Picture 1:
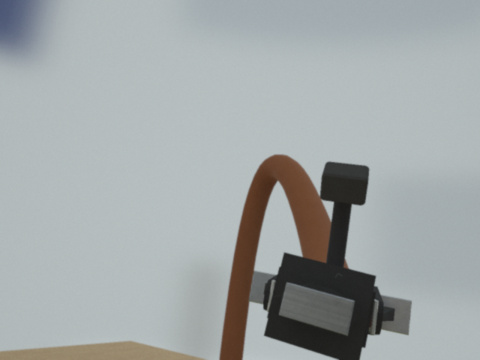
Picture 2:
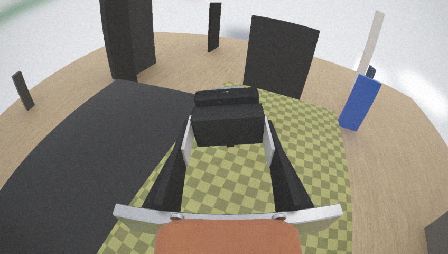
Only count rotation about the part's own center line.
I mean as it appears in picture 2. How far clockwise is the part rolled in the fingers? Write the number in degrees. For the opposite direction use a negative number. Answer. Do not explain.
-4
